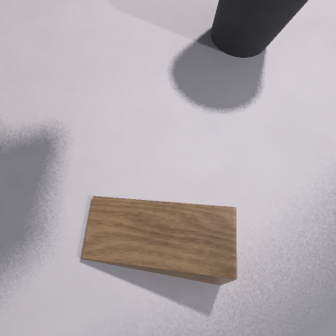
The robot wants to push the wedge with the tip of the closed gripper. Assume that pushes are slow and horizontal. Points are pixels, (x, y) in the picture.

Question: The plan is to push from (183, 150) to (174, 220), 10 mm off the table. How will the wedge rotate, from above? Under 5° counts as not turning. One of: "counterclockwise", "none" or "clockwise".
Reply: none
